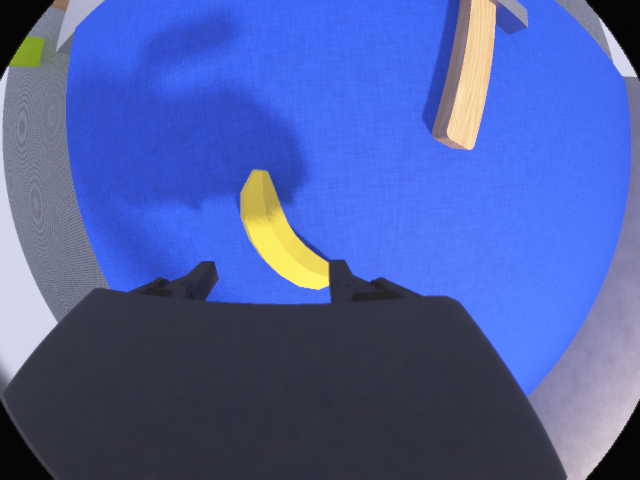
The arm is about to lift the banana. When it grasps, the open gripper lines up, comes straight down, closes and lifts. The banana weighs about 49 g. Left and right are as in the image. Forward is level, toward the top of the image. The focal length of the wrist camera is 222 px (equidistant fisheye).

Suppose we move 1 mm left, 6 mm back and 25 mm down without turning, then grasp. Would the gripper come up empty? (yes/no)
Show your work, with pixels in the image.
Open fingertips: (230, 259) and (323, 258)
Their height above the table: 34 mm
Way in: clear.
Between the pads: nothing. They close 6 mm short of it.
Answer: yes
